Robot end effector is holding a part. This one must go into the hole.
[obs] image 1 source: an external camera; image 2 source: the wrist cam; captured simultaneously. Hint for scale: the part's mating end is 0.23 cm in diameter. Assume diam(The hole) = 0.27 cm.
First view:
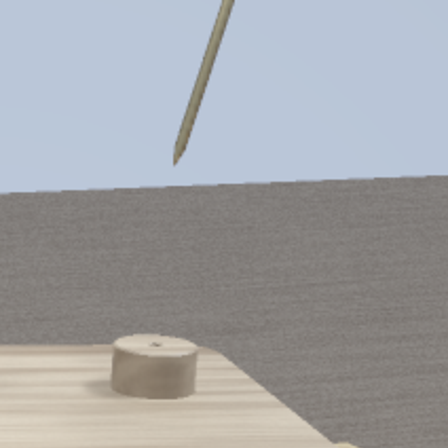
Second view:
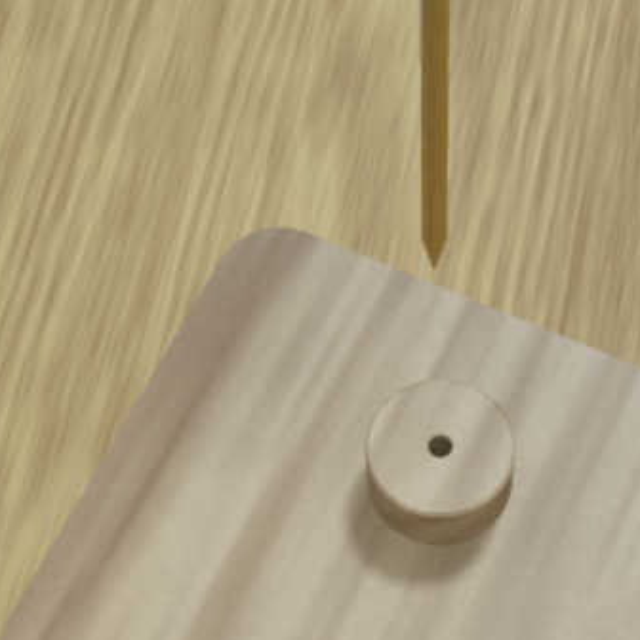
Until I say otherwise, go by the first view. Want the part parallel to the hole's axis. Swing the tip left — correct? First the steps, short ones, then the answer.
Tip at (174, 165)
30 mm back along its center line: (222, 17)
If it were straight, that would be at (184, 9)
The difference has a component of 39.0 px right
At about 5.19 px/mm, that's 39.0 / 5.19 = 7.5 mm
Its rear end leans asin(7.5 / 30) = 14° that way, so its tip points left
Final answer: No
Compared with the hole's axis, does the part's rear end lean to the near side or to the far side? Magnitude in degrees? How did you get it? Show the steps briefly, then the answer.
If it were straight, the part would be seen about 81° from end-on
It's seen about 94° from end-on
Its rear end leans 94 - 81 = 13° to the far side, so its tip points to the near side
Final answer: Far side, 13°
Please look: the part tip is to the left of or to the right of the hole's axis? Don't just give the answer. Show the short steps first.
Tip at (174, 165), hole at (155, 344)
Gap along the axis ≈ 35.5 mm
Pushed straight in, it lands at (162, 342)
Its miss has a component of 6.3 px right
Scale that way ≈ 5.0 px/mm
Offset = 6.3 / 5.0 = 1.3 mm
Final answer: Right
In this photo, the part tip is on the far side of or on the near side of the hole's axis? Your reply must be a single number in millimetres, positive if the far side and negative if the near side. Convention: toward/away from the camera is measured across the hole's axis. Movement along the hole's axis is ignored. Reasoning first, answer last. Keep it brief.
The first view: tip at (174, 165), hole at (155, 344)
The second view: tip at (434, 267), hole at (440, 445)
Let g be the gap along the axis, d the offset away from the first view's camera, and s the offset to the right in the first view
s ≈ 1.3 mm
In the first view it looks 35.1 mm out along the axis: 0.97 g + 0.23 d = 35.1
In the second view it looks -0.7 mm across the axis (right is positive): -0.75 d + 0.66 s = -0.7
Solving: g = 35.7 mm, d = 2.1 mm
Final answer: 2.1
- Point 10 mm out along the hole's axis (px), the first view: (158, 295)
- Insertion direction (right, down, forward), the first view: [-0.04, 0.95, 0.30]
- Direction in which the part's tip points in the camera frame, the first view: [-0.31, 0.95, 0.10]
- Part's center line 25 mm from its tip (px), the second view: (434, 27)
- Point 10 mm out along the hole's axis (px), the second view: (440, 407)
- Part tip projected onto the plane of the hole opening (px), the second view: (434, 427)
